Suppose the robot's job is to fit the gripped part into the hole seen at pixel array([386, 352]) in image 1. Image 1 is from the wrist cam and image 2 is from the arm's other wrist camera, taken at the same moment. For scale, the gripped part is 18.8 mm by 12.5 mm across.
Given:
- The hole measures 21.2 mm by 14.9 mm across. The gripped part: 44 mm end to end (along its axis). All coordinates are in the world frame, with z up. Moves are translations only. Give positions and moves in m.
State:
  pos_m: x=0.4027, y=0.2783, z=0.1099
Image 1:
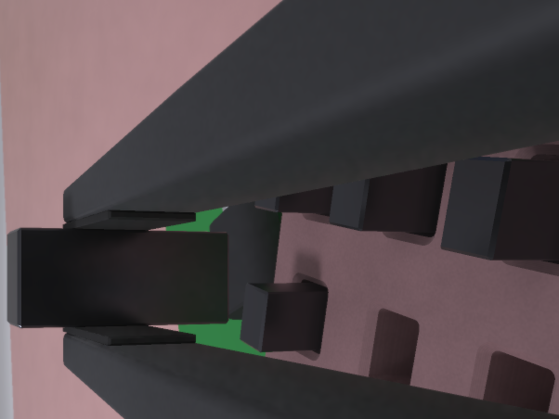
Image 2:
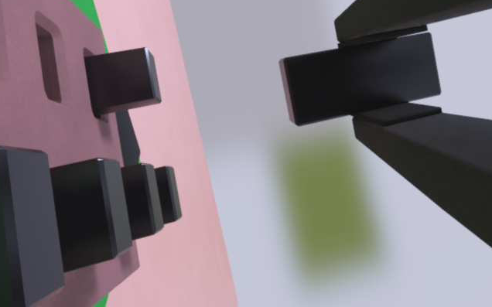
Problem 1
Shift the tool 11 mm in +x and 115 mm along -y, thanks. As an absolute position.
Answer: x=0.4137, y=0.1633, z=0.1099
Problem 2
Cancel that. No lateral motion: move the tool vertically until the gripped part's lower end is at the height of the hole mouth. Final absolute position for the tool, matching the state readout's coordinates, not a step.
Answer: x=0.4027, y=0.2783, z=0.0514
